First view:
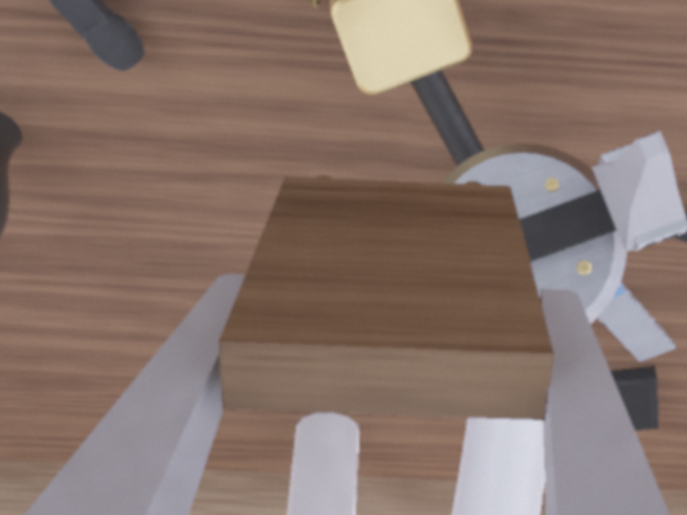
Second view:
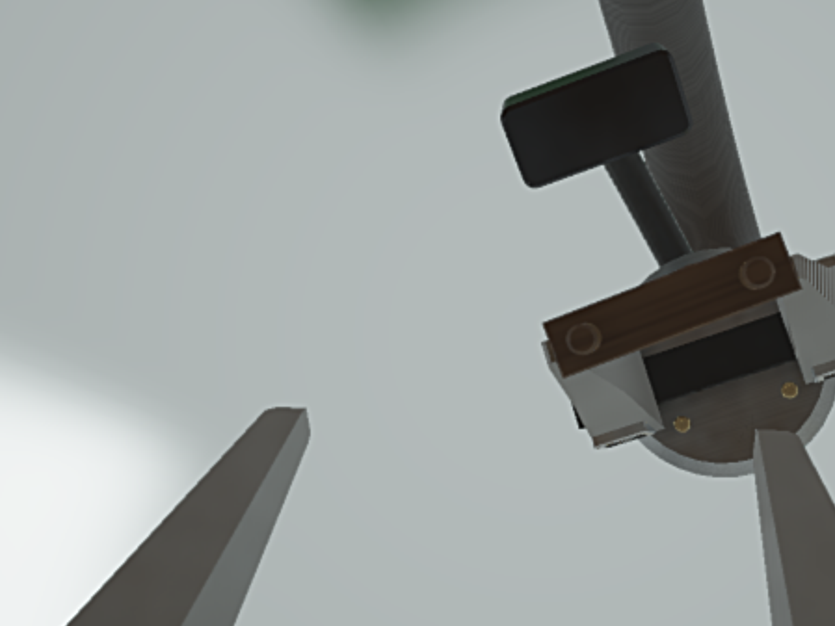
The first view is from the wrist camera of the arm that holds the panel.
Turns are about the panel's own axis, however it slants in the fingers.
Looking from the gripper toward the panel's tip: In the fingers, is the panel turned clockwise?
yes
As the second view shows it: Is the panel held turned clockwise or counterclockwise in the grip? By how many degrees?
1.8° counterclockwise
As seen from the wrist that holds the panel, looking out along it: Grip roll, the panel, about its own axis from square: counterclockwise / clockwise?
clockwise
